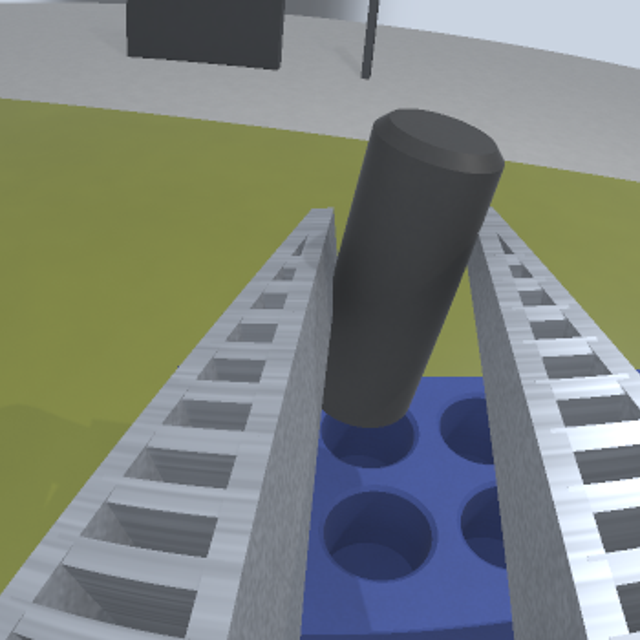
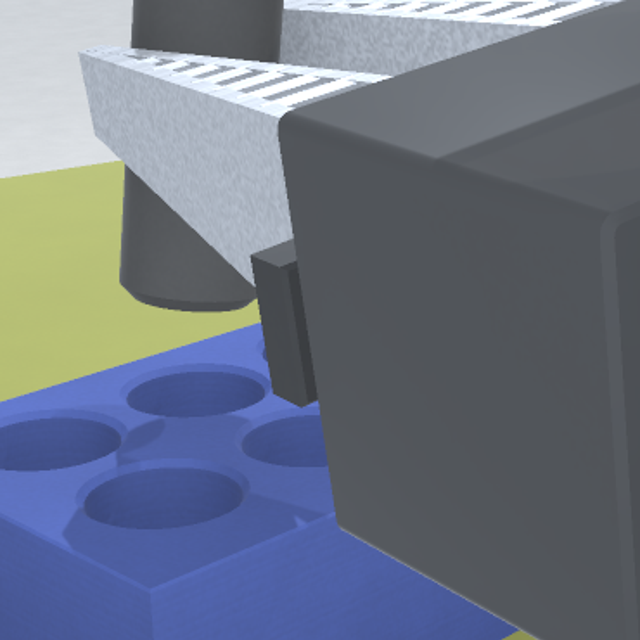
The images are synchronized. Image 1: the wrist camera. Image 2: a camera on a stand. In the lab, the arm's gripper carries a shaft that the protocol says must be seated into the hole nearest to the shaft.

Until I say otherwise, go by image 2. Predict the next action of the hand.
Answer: Tilt the shaft's tail end 7° to the left and 5° nearer to the camera, pivoting on its tip. Shift the shaft 7 mm further from the camera. Then guide it straight in.
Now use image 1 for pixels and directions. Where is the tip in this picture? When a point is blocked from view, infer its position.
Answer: (357, 394)
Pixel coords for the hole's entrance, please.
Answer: (368, 428)
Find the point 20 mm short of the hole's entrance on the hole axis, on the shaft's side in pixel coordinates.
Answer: (376, 366)
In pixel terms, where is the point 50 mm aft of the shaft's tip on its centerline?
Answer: (430, 171)
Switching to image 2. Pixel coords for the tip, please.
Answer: (190, 298)
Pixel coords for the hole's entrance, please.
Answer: (195, 389)
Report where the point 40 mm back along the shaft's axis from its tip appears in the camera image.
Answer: (207, 28)
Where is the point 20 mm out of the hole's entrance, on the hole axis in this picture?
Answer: (188, 267)
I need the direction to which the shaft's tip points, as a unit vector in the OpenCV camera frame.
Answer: [-0.11, 0.96, 0.27]
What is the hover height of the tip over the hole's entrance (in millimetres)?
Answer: 17 mm
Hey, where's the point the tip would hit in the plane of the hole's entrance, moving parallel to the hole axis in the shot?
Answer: (197, 405)
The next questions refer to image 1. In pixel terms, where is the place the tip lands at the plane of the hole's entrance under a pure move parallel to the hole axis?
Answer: (351, 447)
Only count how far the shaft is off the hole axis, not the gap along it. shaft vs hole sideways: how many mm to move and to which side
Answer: 3 mm, right
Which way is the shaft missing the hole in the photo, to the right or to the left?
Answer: It's missing it to the left.
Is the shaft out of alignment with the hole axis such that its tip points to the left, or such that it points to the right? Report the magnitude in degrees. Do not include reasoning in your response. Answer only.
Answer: left, 8°
